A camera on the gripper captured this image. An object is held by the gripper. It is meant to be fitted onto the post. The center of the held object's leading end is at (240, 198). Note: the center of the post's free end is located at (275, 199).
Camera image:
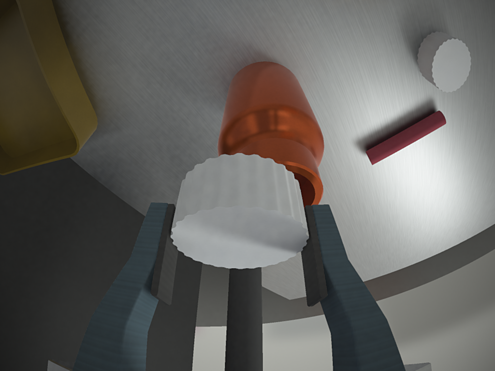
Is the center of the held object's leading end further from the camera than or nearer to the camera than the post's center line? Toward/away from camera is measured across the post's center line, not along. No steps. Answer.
nearer

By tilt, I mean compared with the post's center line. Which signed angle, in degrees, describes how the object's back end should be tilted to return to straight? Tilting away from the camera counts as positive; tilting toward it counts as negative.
-2°

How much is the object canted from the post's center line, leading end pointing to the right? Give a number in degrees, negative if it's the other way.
-1

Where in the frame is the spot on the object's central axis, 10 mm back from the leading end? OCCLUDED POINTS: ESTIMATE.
(239, 223)

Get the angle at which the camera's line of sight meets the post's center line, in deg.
51

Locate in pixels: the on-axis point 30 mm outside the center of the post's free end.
(281, 276)

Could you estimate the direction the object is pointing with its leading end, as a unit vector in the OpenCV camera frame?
[-0.01, -0.76, 0.65]

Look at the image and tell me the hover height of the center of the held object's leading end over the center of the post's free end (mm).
3.1

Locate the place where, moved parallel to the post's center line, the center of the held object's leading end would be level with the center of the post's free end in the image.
(240, 192)
